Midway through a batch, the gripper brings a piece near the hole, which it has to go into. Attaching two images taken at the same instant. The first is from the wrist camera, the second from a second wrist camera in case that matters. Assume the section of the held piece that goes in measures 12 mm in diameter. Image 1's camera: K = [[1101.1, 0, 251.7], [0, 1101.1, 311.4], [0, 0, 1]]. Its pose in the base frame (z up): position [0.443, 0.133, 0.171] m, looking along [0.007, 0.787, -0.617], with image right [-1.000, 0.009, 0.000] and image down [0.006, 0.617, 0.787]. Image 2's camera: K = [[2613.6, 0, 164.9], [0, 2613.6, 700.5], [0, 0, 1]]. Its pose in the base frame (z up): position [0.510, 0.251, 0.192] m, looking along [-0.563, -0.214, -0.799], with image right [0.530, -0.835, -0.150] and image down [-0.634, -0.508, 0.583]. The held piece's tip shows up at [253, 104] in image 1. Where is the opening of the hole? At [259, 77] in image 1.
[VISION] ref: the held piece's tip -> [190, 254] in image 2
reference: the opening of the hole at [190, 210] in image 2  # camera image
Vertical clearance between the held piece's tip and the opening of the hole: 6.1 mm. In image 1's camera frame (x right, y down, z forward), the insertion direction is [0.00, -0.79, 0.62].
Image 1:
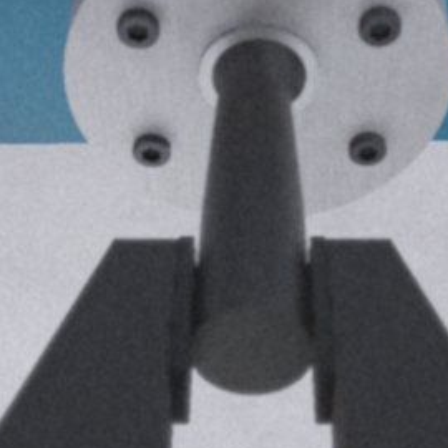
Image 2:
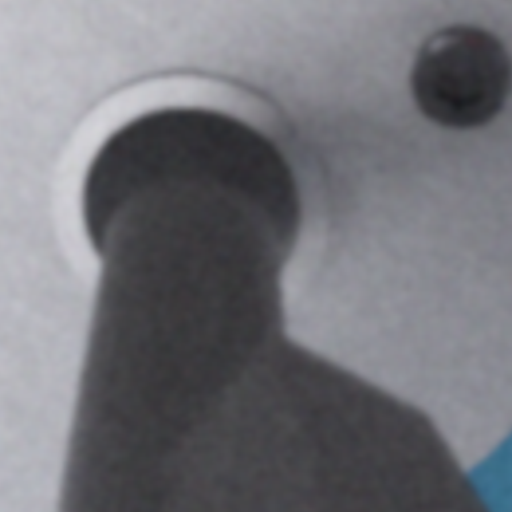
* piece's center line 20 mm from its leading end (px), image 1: [253, 198]
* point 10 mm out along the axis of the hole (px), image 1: [259, 127]
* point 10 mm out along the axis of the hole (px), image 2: [164, 289]
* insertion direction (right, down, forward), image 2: [0.15, -0.58, 0.80]
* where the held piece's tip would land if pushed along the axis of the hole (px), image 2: [205, 207]
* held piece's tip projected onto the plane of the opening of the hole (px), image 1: [253, 73]
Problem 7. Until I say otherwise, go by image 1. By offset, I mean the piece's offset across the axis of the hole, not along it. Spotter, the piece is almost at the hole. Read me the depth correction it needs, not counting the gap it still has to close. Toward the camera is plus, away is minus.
-1 mm
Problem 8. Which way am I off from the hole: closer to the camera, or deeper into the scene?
Closer to the camera.
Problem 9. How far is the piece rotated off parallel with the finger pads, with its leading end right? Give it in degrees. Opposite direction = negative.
0
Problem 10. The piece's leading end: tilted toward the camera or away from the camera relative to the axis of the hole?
away
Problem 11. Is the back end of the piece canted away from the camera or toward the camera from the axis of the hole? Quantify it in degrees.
8° toward
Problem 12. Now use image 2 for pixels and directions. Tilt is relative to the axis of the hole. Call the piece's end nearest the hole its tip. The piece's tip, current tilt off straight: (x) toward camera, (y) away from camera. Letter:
x
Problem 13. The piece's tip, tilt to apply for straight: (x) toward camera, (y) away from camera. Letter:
y
